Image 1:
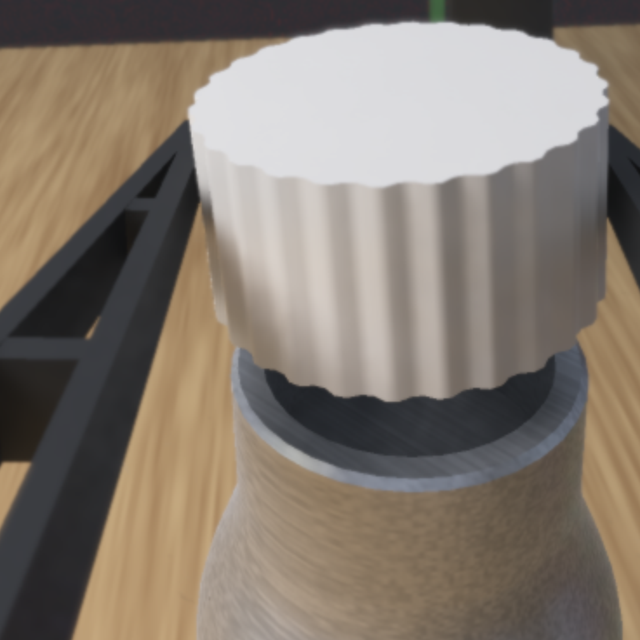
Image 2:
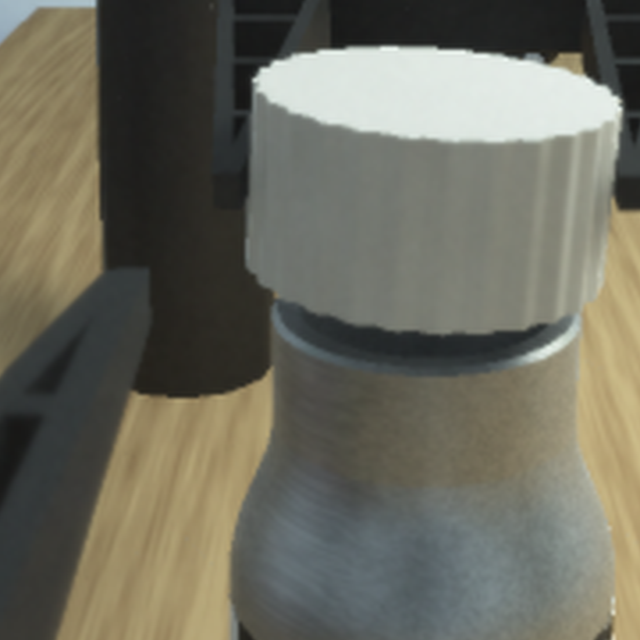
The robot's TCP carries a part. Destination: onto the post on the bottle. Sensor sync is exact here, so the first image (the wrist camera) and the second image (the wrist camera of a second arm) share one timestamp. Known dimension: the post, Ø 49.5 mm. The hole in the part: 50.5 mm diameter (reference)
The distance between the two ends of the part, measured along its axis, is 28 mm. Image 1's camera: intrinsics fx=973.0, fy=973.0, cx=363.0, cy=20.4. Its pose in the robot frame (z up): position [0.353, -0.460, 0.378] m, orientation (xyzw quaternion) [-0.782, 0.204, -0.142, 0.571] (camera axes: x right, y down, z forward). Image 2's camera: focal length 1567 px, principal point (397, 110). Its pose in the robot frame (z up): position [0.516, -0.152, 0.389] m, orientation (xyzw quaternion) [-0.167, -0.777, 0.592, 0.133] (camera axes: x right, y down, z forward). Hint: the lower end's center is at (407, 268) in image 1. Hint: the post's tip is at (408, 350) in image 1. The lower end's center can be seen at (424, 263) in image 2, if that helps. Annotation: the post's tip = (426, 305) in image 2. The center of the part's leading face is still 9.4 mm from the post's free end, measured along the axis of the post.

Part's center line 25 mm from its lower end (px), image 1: (397, 107)
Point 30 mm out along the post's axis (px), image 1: (409, 156)
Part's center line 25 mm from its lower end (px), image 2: (436, 107)
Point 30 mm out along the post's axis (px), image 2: (428, 125)
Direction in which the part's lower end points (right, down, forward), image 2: [-0.07, 0.96, 0.26]
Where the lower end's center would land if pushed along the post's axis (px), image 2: (423, 319)
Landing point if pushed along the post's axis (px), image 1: (407, 325)
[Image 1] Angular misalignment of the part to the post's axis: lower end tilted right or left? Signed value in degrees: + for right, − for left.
3
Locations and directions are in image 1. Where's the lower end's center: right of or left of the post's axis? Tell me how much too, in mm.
Left, 0.2 mm
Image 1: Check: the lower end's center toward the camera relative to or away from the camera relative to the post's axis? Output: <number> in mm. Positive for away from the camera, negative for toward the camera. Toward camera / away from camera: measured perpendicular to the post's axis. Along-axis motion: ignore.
5.9
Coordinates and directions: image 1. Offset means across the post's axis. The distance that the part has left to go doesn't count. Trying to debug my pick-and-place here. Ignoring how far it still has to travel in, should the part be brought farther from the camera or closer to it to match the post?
Closer
